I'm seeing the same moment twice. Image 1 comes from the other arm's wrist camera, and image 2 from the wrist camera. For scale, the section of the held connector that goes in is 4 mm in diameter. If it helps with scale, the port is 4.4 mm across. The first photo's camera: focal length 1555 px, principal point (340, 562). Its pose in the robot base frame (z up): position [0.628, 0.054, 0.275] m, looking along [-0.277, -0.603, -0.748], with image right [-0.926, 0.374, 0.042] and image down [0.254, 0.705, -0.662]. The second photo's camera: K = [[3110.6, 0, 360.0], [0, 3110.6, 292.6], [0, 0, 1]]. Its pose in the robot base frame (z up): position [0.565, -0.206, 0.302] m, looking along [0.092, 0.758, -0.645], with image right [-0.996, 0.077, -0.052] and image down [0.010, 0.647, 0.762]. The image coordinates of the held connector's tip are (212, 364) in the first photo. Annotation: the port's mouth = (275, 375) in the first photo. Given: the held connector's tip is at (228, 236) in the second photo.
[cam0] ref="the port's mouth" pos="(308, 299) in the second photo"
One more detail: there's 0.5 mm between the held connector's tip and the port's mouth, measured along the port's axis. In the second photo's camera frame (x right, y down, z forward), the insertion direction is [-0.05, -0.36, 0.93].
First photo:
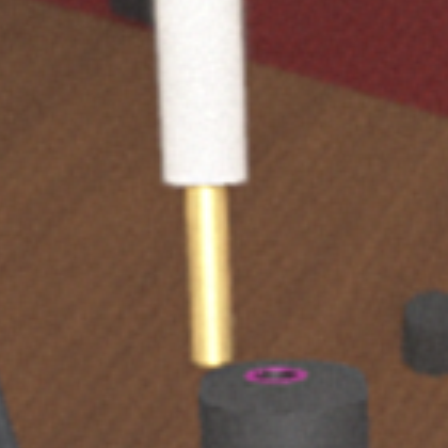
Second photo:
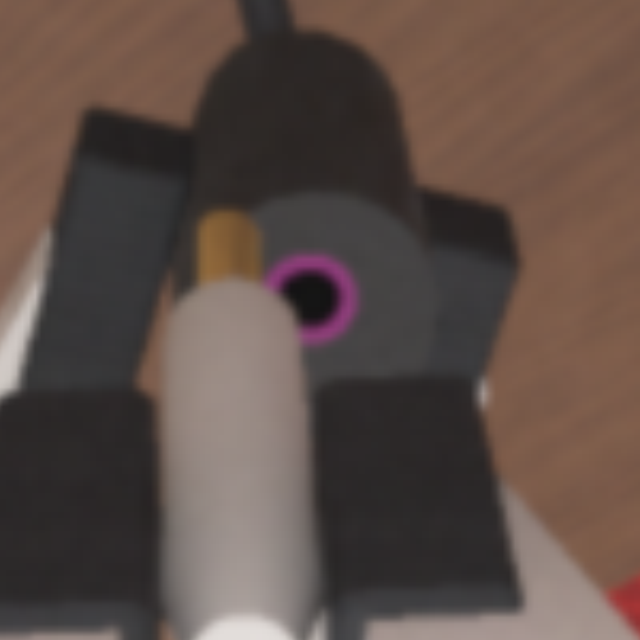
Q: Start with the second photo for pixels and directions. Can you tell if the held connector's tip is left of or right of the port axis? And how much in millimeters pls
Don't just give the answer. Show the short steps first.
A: Leading end at (228, 236), port at (308, 299)
Gap along the axis ≈ 0.5 mm
Pushed straight in, it lands at (227, 233)
Its miss has a component of 76.1 px left
Scale that way ≈ 15.49 px/mm
Offset = 76.1 / 15.49 = 4.9 mm
=> left, 4.9 mm

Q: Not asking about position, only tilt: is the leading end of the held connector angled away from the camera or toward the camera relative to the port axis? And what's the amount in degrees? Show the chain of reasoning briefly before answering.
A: If it were straight, the held connector would be seen about 20° from end-on
It's seen about 20° from end-on
Its rear end leans 20 - 20 = 0°
=> 0°

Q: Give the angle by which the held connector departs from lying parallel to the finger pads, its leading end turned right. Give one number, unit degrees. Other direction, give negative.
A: 0

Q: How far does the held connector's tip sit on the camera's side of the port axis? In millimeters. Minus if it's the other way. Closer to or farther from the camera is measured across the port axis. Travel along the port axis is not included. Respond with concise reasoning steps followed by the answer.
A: The second photo: leading end at (228, 236), port at (308, 299)
The first photo: leading end at (212, 364), port at (275, 375)
Let g be the gap along the axis, d the offset away from the second photo's camera, and s the offset to the right in the second photo
s ≈ -4.9 mm
In the second photo it looks -4.5 mm out along the axis: 0.37 g + 0.93 d + 0.03 s = -4.5
In the first photo it looks 1.2 mm out along the axis: 0.98 g - 0.21 d + 0.07 s = 1.2
Solving: g = 0.5 mm, d = -4.9 mm
=> 4.9
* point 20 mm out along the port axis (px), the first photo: (270, 166)
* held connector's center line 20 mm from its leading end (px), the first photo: (204, 158)
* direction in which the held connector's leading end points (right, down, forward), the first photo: [0.01, 0.94, 0.34]
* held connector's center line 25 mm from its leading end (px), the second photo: (233, 388)
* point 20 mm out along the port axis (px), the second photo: (321, 422)
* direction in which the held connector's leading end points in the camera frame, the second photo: [-0.05, -0.36, 0.93]
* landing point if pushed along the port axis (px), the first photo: (213, 369)
